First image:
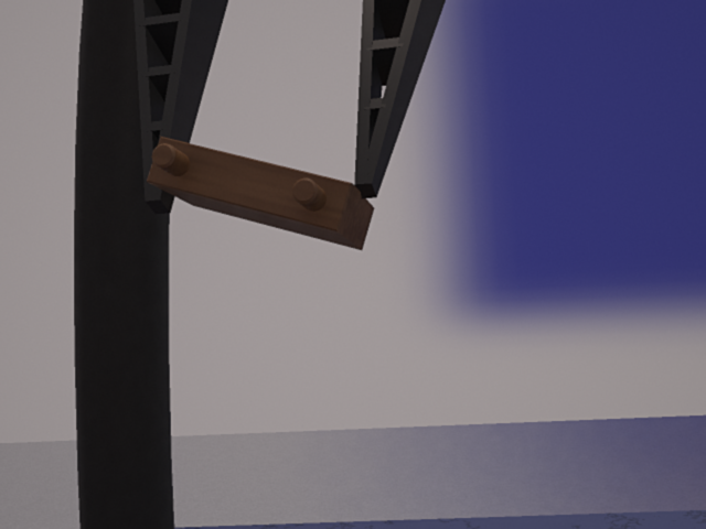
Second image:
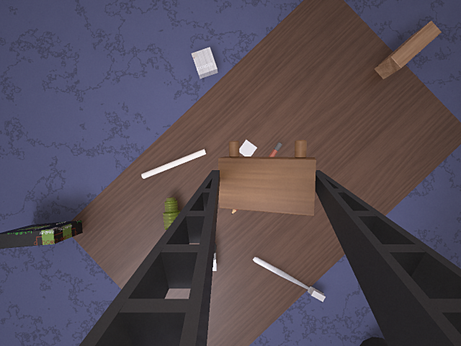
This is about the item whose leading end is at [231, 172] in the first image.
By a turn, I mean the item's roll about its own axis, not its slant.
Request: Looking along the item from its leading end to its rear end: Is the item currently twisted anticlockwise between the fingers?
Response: no
